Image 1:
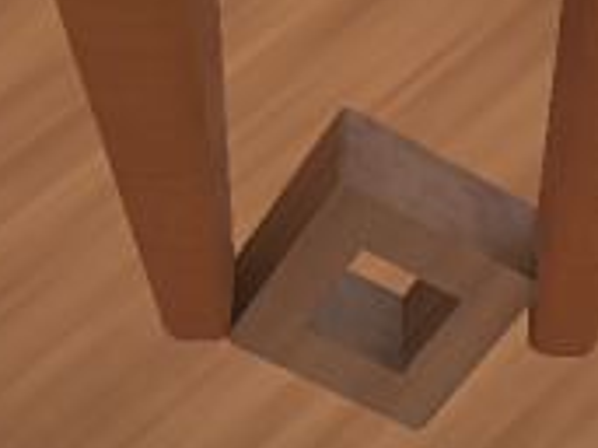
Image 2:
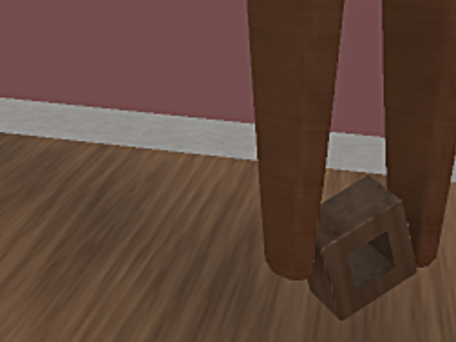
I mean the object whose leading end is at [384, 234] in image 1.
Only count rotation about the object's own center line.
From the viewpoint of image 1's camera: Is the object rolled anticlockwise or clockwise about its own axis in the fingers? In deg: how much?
30 degrees clockwise
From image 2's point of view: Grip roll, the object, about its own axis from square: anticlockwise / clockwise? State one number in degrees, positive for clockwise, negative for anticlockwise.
-30
